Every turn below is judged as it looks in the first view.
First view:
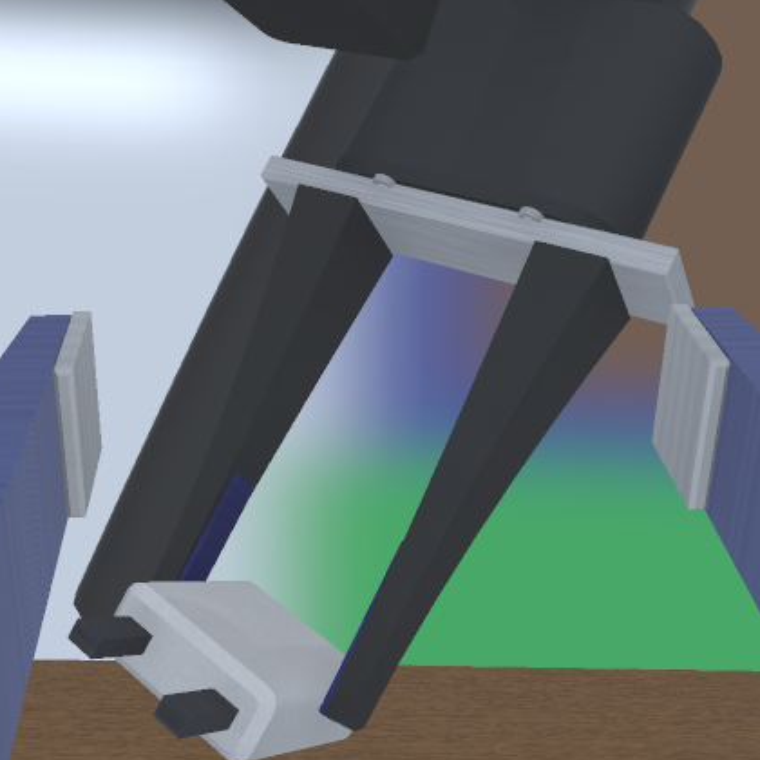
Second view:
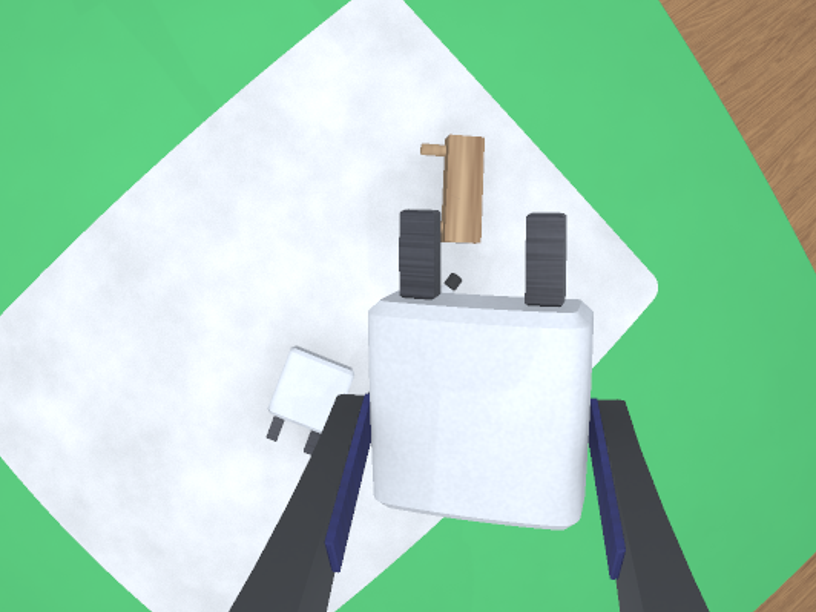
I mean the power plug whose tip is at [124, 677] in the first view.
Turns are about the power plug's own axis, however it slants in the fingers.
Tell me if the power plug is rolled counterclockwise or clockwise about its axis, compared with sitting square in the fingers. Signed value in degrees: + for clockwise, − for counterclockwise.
13
